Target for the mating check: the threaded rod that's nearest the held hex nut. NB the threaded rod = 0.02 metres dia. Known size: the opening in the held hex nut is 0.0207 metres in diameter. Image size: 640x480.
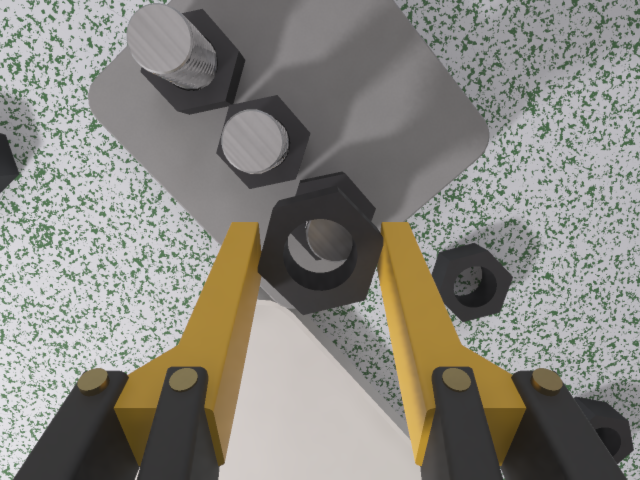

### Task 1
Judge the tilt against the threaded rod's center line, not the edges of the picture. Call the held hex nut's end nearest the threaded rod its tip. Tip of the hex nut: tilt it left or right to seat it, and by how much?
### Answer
Left by 2°
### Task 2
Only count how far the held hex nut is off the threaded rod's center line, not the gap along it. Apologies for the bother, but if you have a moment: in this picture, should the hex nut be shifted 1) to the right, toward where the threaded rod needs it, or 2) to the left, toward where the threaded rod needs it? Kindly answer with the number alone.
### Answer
1
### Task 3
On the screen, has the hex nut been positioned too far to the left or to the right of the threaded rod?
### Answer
It has been positioned too far to the left.
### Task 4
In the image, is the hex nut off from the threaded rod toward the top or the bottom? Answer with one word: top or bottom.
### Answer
bottom
